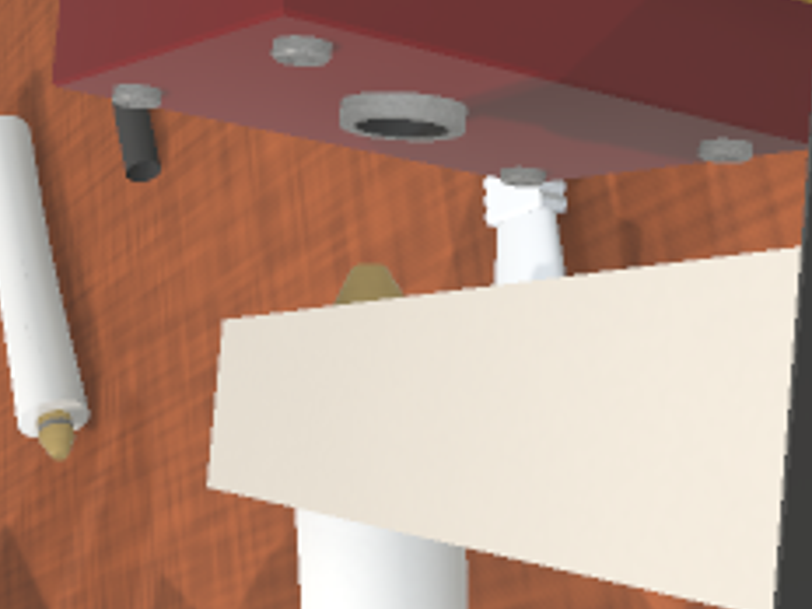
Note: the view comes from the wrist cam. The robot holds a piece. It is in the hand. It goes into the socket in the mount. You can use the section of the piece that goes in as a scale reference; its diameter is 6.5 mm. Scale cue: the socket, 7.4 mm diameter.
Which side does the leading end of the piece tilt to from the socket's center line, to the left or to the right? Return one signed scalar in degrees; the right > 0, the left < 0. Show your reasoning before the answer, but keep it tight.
Leading end at [368, 268]
20 mm back along its center line: [379, 521]
If it were straight, that would be at [345, 522]
The difference has a component of 34.3 px to the right
At about 13.26 px/mm, that's 34.3 / 13.26 = 2.6 mm
Its back end leans asin(2.6 / 20) = 7° that way, so its leading end points to the left
Final answer: -7
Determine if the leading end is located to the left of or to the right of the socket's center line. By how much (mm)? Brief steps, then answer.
Leading end at [368, 268], socket at [401, 128]
Gap along the axis ≈ 12.2 mm
Pushed straight in, it lands at [382, 116]
Its miss has a component of 19.6 px to the left
Scale that way ≈ 12.66 px/mm
Offset = 19.6 / 12.66 = 1.5 mm
Final answer: 1.5 mm left
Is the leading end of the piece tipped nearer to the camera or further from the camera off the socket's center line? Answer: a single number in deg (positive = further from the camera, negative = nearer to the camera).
10
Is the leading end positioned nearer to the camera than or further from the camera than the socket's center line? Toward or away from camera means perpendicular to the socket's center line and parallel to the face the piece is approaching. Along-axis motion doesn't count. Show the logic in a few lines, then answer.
Leading end at [368, 268], socket at [401, 128]
Gap along the axis ≈ 12.2 mm
Pushed straight in, it lands at [382, 116]
Its miss has a component of 11.0 px nearer to the camera
Scale that way ≈ 2.52 px/mm
Offset = 11.0 / 2.52 = 4.4 mm
Final answer: Nearer
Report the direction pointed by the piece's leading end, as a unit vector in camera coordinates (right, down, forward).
[0.01, -0.97, 0.25]
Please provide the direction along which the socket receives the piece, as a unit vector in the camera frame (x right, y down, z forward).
[0.10, -0.99, 0.06]
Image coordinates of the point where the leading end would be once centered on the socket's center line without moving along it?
[387, 276]
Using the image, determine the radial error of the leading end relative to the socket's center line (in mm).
4.6
